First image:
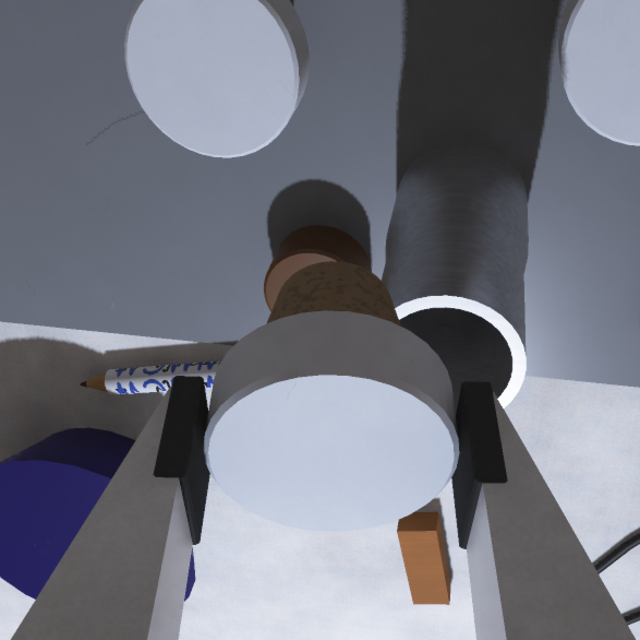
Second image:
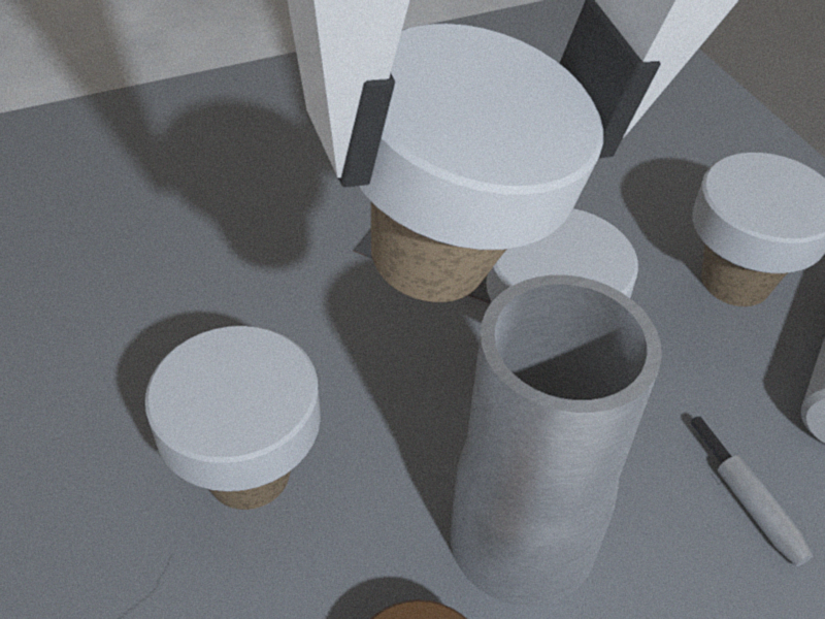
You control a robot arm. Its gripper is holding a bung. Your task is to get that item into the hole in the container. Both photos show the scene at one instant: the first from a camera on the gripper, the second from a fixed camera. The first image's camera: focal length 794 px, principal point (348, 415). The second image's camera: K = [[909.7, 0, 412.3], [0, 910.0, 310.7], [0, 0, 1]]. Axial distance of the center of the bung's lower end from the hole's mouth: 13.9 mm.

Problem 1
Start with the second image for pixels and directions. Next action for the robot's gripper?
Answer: Tilt the bung's back end 11° to the left, pivoting on its leading end. Shift the bung 33 mm to the right and 5 mm nearer to the camera. Then push it straight in.
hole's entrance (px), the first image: (443, 365)
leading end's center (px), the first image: (334, 308)
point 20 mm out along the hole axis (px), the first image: (438, 418)
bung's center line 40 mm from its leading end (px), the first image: (331, 451)
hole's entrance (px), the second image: (570, 339)
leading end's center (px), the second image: (428, 256)
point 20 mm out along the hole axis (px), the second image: (586, 274)
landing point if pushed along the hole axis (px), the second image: (425, 300)
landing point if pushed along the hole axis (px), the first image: (344, 275)
